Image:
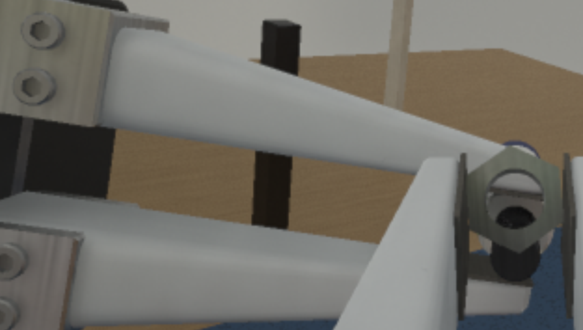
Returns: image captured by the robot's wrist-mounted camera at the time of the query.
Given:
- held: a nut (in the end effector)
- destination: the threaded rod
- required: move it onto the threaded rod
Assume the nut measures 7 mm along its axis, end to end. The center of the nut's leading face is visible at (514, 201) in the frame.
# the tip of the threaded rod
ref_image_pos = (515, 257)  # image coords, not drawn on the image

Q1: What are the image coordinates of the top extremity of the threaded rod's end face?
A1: (515, 233)

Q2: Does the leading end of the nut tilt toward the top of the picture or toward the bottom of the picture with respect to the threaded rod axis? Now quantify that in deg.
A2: Down, 14°

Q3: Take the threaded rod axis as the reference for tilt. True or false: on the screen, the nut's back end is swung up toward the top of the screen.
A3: True

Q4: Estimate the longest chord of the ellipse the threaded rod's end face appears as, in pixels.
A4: 50 px

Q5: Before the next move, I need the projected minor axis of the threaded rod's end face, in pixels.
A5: 48 px

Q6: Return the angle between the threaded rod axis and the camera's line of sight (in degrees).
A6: 14°

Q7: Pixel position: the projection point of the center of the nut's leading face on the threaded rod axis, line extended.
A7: (515, 271)

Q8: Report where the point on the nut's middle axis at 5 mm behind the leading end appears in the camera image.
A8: (514, 199)

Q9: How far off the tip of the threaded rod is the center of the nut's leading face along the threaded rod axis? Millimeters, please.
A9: Unclear from nearly end-on: probably 0 to 10 mm. A side view would settle it.

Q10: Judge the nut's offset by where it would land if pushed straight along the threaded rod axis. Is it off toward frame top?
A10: Yes

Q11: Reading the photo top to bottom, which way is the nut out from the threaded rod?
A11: Toward the top

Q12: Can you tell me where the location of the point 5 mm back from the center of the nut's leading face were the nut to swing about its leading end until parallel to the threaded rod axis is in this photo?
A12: (515, 208)

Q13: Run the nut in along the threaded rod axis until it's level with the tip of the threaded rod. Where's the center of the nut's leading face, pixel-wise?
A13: (514, 192)

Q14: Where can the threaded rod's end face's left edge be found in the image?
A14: (490, 258)

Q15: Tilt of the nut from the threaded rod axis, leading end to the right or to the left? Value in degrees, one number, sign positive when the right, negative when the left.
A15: 0

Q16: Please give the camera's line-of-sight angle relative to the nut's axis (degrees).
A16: 4°
